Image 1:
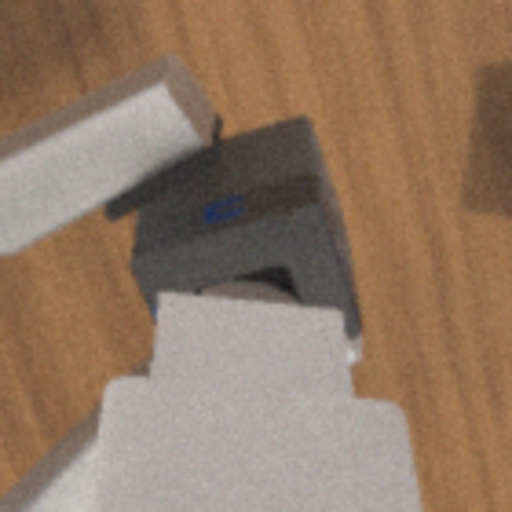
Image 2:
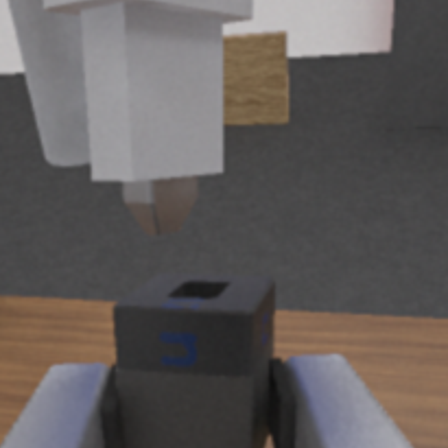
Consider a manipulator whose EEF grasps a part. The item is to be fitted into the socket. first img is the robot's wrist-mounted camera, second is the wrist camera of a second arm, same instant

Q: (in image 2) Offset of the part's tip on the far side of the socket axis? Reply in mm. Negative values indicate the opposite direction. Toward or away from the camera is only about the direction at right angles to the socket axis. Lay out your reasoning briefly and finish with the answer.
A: Image 2: leading end at (162, 232), socket at (199, 289)
Image 1: leading end at (245, 292), socket at (248, 300)
Let g be the gap along the axis, d the offset away from image 2's camera, and s the offset to the right in image 2
s ≈ -4.9 mm
In image 2 it looks 7.7 mm out along the axis: 0.98 g + 0.21 d + 0.01 s = 7.7
In image 1 it looks -0.3 mm across the axis (right is positive): 0.85 d + 0.53 s = -0.3
Solving: g = 7.3 mm, d = 2.7 mm
Answer: 2.7
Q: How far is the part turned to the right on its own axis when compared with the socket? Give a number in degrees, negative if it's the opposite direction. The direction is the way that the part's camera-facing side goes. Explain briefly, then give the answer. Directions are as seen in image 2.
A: Across its leading end, its midline runs from (155, 232) to (169, 233)
Matched to the socket, that would run from (153, 232) to (171, 232)
So it's rolled about 25° to the left
Answer: -25
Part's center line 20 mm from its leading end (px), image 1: (248, 408)
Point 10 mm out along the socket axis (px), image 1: (250, 351)
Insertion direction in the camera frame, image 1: [-0.02, -0.50, 0.86]
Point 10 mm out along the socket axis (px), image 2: (198, 213)
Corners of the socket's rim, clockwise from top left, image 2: (164, 297), (186, 280), (232, 282), (215, 299)
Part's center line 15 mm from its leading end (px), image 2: (158, 111)
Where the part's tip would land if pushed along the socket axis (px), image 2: (164, 286)
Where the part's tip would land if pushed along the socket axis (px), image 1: (245, 256)
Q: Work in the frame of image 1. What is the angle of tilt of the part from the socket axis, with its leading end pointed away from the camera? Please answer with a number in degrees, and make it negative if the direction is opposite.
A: 0
